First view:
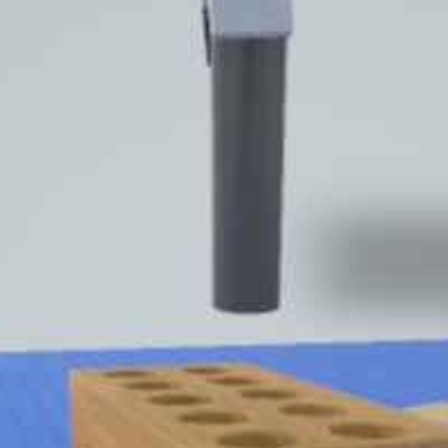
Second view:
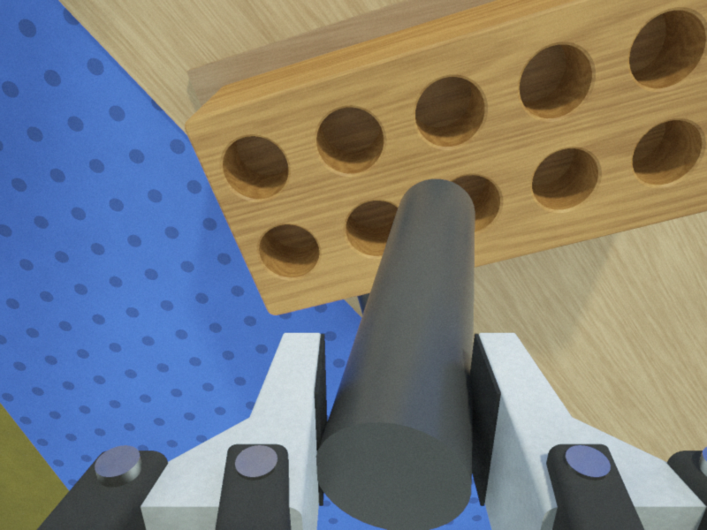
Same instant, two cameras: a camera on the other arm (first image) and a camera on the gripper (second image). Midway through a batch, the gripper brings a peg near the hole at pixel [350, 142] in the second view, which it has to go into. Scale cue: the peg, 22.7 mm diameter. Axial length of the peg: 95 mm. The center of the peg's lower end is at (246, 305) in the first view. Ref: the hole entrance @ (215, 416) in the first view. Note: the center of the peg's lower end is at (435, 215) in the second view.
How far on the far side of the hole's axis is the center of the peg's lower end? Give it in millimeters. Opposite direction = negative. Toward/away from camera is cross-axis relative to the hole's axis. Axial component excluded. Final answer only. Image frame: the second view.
16.4

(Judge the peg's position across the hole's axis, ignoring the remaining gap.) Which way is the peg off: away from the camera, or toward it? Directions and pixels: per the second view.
away

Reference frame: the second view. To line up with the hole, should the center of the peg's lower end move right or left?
Left

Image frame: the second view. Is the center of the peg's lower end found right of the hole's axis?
Yes

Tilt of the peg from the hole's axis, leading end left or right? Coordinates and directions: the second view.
Right

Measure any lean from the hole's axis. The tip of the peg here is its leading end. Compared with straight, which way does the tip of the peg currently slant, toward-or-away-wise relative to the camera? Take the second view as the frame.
Away from the camera

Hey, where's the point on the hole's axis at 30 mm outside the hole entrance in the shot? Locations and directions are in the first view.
(214, 318)

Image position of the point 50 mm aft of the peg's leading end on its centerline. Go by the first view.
(248, 147)

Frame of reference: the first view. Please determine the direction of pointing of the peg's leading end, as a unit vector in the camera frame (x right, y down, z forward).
[-0.03, 0.92, 0.39]

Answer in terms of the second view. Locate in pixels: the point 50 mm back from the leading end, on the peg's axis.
(420, 307)

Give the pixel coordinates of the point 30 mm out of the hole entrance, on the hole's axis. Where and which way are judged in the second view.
(348, 173)

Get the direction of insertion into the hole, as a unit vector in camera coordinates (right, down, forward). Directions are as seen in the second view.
[0.00, -0.50, 0.86]

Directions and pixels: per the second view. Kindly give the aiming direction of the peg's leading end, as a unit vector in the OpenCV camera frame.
[0.20, -0.48, 0.85]

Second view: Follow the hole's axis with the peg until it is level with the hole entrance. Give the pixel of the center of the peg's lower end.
(424, 176)

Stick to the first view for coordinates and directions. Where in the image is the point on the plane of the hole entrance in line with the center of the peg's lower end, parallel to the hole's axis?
(245, 402)
